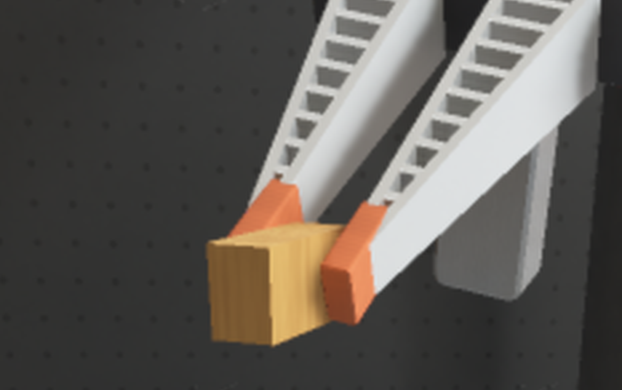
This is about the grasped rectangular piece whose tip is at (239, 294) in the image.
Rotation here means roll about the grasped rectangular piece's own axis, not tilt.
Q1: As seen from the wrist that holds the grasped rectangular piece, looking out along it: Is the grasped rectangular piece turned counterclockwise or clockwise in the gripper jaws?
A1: Clockwise
